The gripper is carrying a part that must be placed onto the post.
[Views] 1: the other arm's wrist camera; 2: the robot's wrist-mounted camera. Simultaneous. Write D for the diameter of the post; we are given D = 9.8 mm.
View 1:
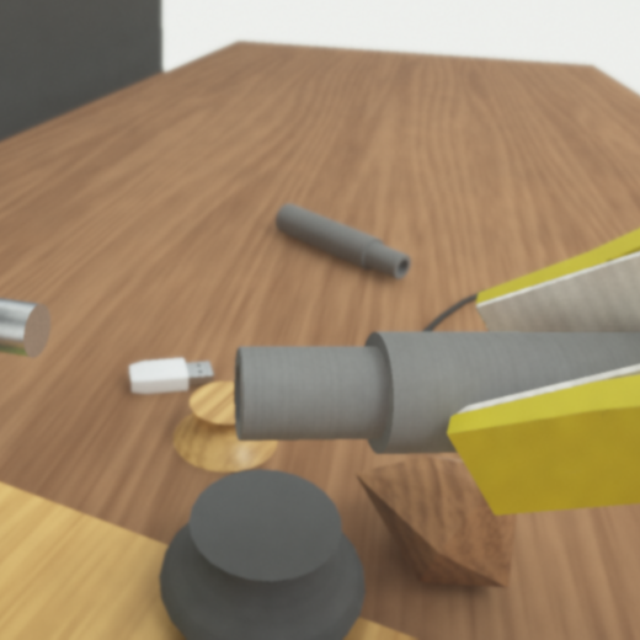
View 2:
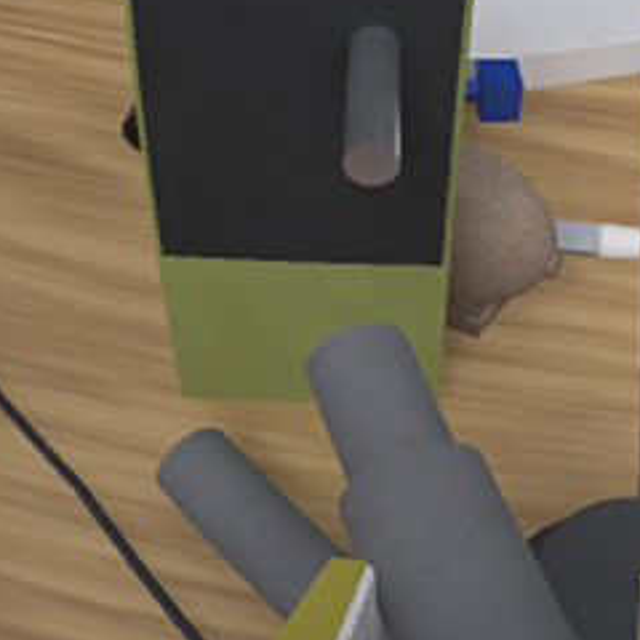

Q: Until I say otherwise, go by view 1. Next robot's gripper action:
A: Tilt the part's tail end 9 degrees down in the image and 16 degrees toward the camera, pivoting on its leading end. Move the part 5.5 mm up in the image and 1.3 mm toward the camera. Then push it straight on.
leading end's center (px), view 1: (237, 393)
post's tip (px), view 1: (37, 330)
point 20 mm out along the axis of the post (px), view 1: (143, 346)
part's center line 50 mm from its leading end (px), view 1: (515, 391)
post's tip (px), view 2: (371, 164)
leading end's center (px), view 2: (356, 356)
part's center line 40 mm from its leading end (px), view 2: (456, 585)
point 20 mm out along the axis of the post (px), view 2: (370, 248)
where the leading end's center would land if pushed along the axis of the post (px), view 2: (359, 187)
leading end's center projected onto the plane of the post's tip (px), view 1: (34, 361)
